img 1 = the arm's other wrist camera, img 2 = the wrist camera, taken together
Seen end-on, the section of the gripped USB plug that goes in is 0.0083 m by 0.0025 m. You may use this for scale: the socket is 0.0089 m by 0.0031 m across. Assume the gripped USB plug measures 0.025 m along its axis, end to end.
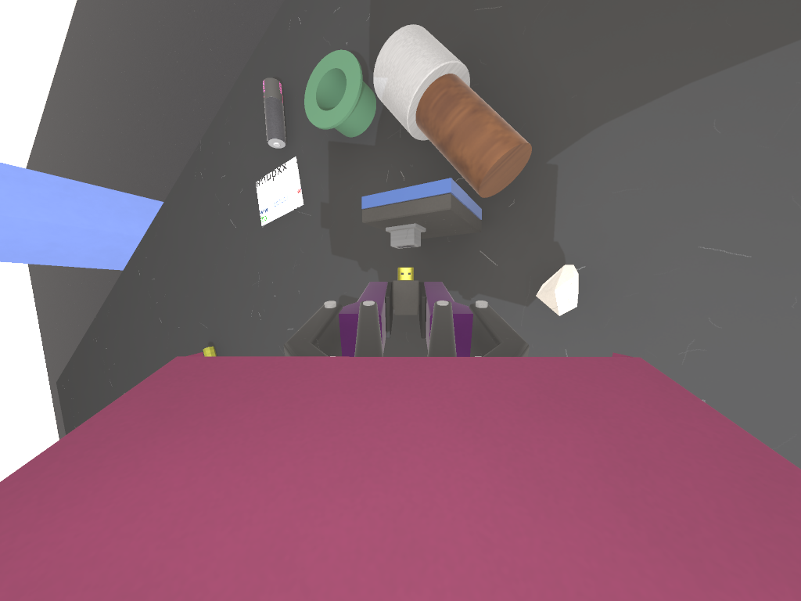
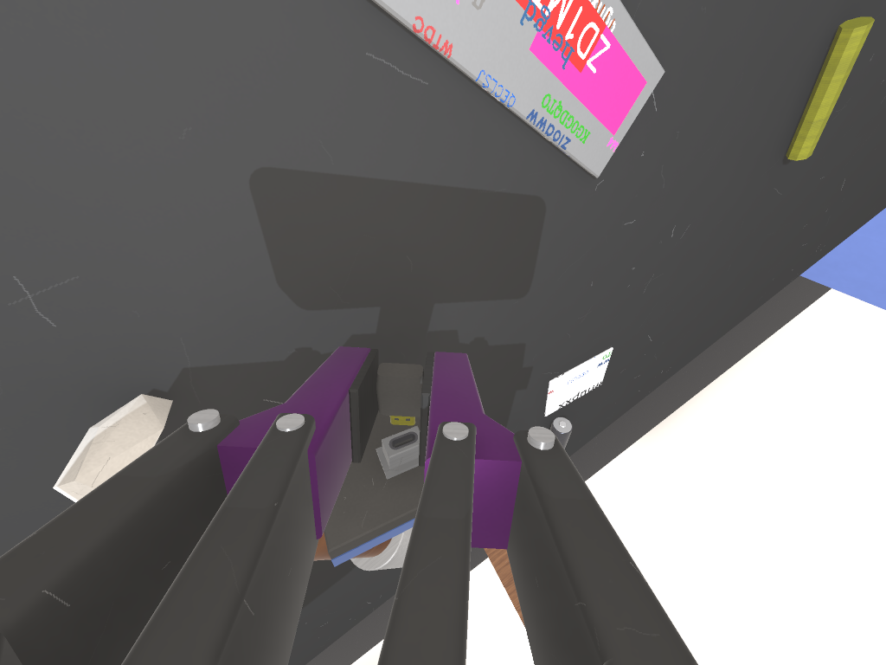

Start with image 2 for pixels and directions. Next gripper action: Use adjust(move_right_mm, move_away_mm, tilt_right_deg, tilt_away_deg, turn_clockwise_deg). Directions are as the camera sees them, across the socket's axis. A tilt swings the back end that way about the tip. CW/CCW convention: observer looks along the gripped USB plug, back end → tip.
adjust(-0.1, 0.2, 0, 0, -28)
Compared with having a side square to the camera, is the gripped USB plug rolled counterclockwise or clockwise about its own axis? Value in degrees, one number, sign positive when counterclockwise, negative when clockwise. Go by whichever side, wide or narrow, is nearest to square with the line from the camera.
-9
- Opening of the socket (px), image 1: (405, 246)
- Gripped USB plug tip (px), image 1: (405, 267)
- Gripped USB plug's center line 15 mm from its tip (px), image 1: (405, 296)
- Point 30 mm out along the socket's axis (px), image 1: (406, 303)
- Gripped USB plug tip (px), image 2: (403, 422)
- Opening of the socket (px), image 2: (403, 440)
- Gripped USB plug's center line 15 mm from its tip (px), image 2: (401, 392)
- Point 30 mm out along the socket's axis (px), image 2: (400, 383)
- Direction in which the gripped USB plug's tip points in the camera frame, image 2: [-0.05, 0.77, 0.64]
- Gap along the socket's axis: 11 mm
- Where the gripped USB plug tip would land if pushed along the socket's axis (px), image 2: (403, 441)
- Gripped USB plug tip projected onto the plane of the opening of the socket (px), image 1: (405, 246)
